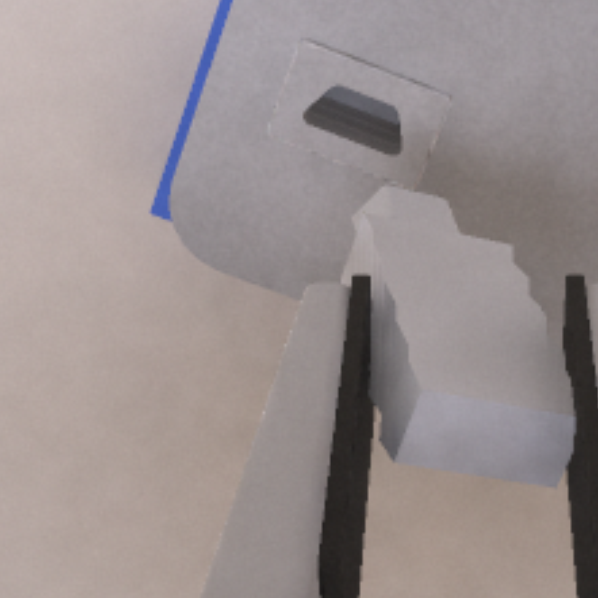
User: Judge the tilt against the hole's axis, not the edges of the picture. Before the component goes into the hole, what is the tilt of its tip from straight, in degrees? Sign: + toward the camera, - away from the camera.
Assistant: +2°
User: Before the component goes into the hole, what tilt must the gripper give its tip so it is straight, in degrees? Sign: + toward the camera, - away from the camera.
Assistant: -2°
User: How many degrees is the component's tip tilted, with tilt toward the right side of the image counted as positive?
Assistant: -14°
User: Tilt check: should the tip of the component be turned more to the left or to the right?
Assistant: right
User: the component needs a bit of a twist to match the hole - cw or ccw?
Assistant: cw
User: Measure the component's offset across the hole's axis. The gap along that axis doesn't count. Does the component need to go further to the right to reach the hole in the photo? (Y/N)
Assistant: N
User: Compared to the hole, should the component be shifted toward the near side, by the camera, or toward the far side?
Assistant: Toward the near side, 1.2 mm.
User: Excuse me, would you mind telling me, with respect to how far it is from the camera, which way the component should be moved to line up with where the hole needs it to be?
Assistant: Nearer the camera
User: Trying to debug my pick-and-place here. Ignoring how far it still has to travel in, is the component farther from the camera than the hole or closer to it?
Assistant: Farther
